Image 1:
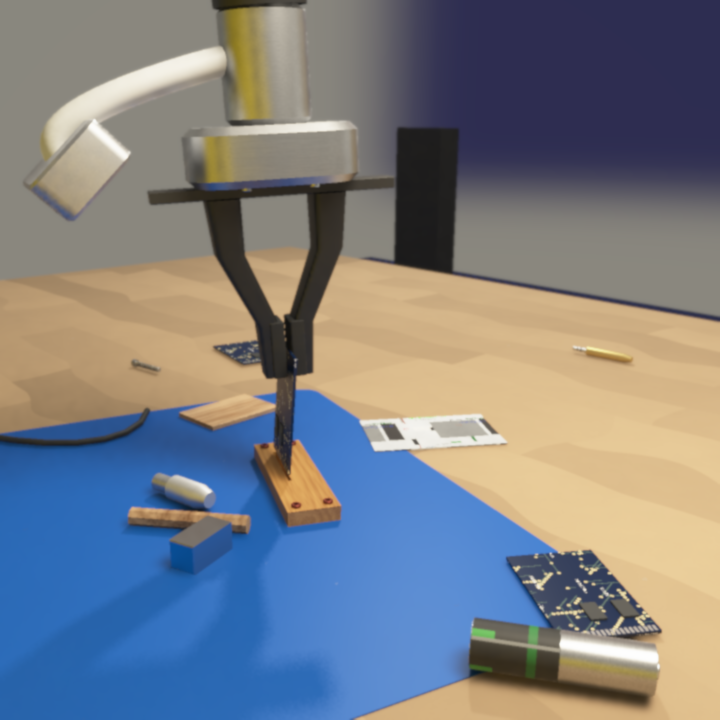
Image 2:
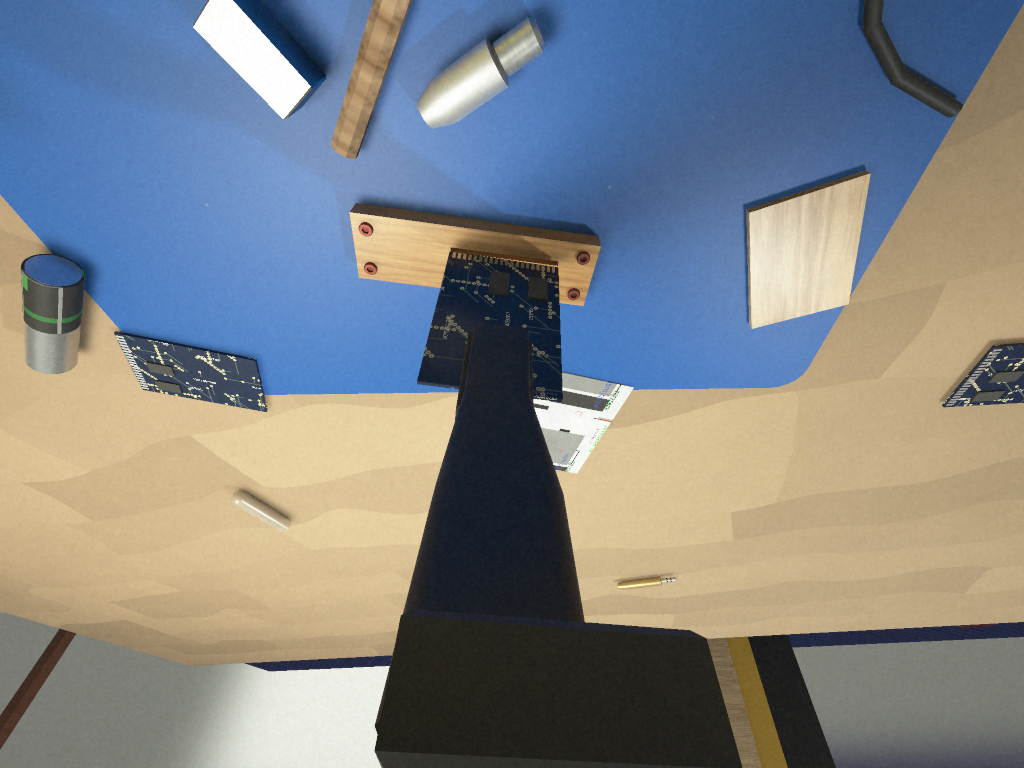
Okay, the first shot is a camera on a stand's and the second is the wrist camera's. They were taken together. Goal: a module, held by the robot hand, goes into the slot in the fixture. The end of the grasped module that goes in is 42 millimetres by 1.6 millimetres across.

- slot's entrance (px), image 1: (281, 465)
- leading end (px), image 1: (281, 460)
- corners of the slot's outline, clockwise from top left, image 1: (272, 452), (276, 451), (292, 480), (288, 480)
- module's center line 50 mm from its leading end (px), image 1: (286, 375)
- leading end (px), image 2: (504, 260)
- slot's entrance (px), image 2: (504, 256)
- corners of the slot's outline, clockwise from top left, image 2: (450, 247), (558, 261), (557, 265), (450, 251)
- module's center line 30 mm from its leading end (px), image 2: (498, 311)
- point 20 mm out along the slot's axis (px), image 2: (502, 285)
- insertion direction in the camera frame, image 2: [0.03, -0.72, 0.70]
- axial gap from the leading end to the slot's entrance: 3.4 mm
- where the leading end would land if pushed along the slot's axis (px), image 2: (504, 256)
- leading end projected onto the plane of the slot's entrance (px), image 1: (281, 465)
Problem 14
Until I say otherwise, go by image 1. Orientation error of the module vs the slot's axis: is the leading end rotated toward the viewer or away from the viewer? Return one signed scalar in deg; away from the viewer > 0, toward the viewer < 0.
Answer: 0
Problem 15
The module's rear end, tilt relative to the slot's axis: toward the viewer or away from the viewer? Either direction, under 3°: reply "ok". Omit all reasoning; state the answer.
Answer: ok
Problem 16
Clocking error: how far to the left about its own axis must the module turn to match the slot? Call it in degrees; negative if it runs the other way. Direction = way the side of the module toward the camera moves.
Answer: -1
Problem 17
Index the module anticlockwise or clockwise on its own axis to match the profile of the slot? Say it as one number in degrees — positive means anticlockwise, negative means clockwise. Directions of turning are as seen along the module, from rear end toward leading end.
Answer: 1
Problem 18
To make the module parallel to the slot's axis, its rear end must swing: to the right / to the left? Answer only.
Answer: left
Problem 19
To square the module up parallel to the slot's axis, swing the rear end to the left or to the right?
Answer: left
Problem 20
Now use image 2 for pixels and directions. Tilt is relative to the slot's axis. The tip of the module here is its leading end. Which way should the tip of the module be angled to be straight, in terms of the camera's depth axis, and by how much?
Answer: Away from the camera, 4°
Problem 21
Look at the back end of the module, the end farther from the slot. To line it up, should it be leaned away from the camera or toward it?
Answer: Toward it
